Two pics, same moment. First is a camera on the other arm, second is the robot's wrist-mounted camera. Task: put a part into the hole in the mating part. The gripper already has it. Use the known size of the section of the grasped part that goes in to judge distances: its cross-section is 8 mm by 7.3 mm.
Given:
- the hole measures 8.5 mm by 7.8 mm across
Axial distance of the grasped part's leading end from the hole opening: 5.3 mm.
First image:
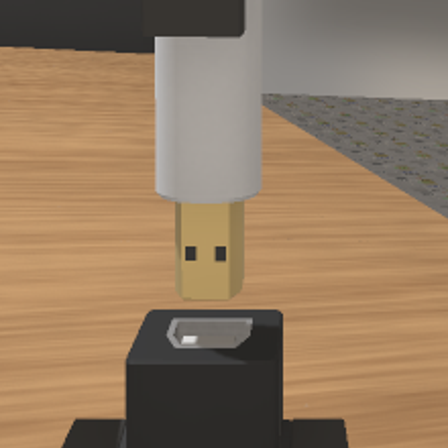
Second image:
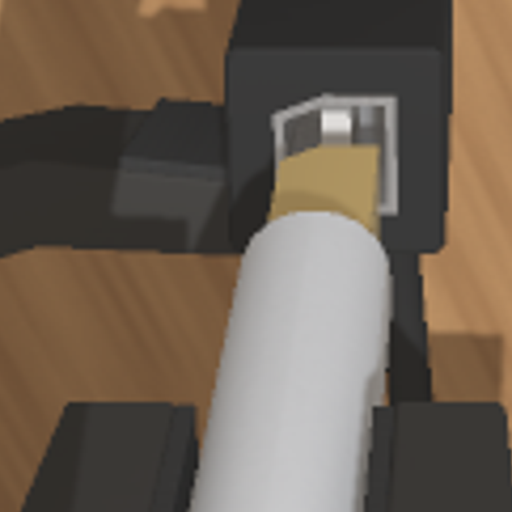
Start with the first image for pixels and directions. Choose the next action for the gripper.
It's lined up and straight, so slide it straight in.
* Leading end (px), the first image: (208, 290)
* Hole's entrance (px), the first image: (209, 332)
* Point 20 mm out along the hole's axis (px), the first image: (208, 171)
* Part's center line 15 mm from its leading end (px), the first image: (208, 168)
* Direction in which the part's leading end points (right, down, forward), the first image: [-0.01, 1.00, 0.09]
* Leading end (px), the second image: (330, 192)
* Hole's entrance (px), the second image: (335, 155)
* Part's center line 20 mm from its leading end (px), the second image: (305, 360)
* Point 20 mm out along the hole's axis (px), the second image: (312, 311)
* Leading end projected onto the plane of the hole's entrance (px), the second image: (335, 155)
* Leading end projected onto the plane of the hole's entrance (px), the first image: (209, 332)
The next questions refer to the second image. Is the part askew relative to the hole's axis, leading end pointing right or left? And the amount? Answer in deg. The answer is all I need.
0 degrees
